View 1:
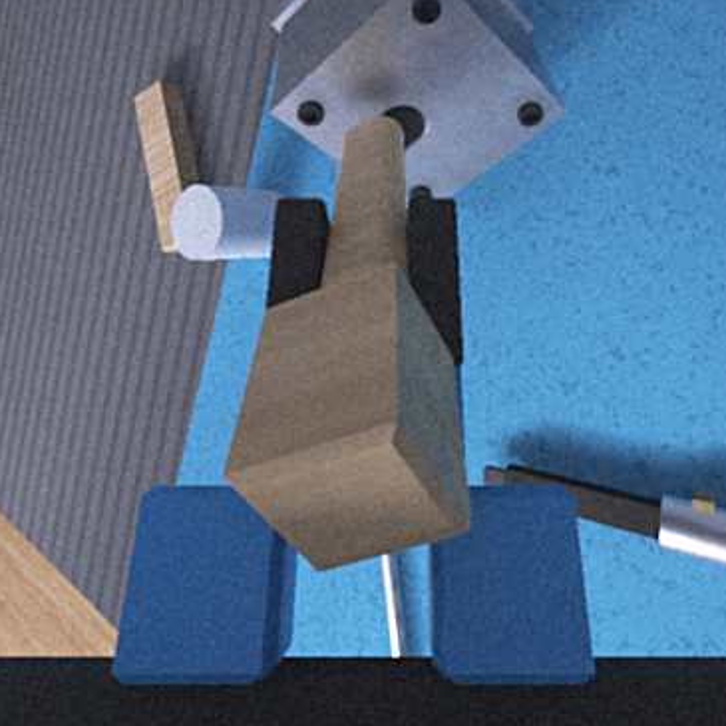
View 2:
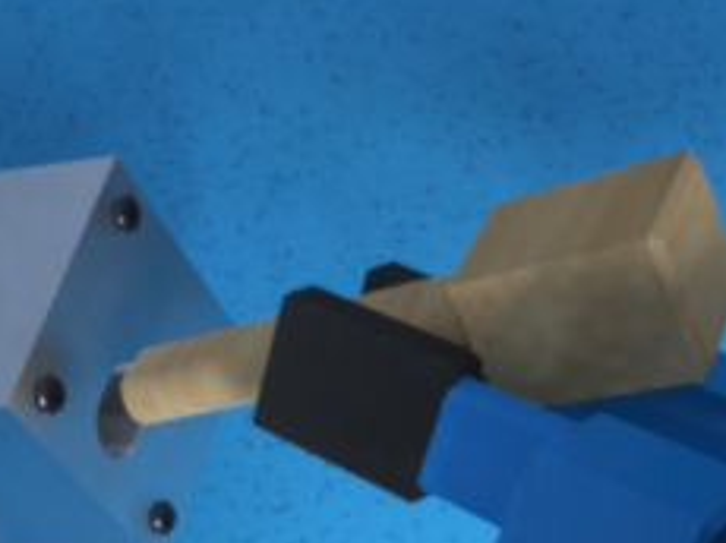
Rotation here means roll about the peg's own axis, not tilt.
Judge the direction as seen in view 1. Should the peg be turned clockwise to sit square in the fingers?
yes
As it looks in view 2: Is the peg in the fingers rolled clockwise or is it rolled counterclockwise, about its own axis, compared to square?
counterclockwise
